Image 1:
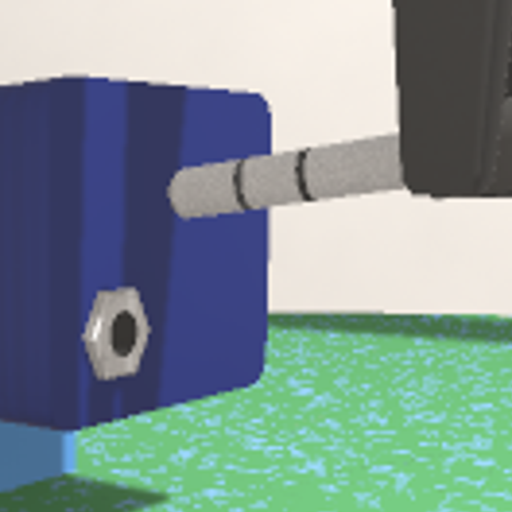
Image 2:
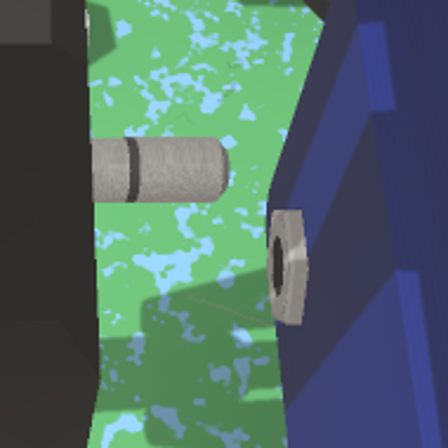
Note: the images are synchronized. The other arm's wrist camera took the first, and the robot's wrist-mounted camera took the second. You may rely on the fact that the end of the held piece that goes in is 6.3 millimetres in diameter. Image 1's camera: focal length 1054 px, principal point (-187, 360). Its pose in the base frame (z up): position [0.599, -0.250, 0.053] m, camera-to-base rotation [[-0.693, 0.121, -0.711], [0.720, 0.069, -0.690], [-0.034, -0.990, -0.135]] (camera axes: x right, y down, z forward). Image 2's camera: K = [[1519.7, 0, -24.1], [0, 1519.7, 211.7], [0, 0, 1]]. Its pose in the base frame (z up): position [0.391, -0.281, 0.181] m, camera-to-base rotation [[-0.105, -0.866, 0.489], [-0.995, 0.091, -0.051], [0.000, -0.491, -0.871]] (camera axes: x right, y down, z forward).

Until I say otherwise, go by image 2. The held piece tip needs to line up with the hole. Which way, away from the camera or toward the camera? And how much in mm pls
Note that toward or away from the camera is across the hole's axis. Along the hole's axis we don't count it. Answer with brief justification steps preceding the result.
Image 2: tip at (223, 169), hole at (277, 266)
Image 1: tip at (177, 195), hole at (123, 334)
Let g be the gap along the axis, d the offset away from image 2's camera, and s the offset downward in image 2
s ≈ -9.9 mm
In image 2 it looks 5.1 mm out along the axis: 0.98 g + 0.19 d + 0.01 s = 5.1
In image 1 it looks -18.7 mm across the axis (down is positive): 0.93 d + 0.36 s = -18.7
Solving: g = 8.5 mm, d = -16.3 mm
Answer: 16.3 mm away
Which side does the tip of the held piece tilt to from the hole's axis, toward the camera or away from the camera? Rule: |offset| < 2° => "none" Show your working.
If it were straight, the held piece would be seen about 81° from end-on
It's seen about 74° from end-on
Its tail end leans 81 - 74 = 7° toward the camera, so its tip points away from the camera
Answer: Away
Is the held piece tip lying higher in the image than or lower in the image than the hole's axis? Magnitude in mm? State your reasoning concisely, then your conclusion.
Tip at (223, 169), hole at (277, 266)
Gap along the axis ≈ 8.5 mm
Pushed straight in, it lands at (310, 169)
Its miss has a component of 96.2 px up in the image
Scale that way ≈ 9.72 px/mm
Offset = 96.2 / 9.72 = 9.9 mm
Answer: 9.9 mm higher
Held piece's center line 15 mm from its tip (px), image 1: (293, 177)
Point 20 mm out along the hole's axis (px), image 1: (261, 343)
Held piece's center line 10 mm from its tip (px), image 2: (122, 170)
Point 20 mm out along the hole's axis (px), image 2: (92, 266)
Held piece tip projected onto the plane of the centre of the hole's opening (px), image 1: (121, 197)
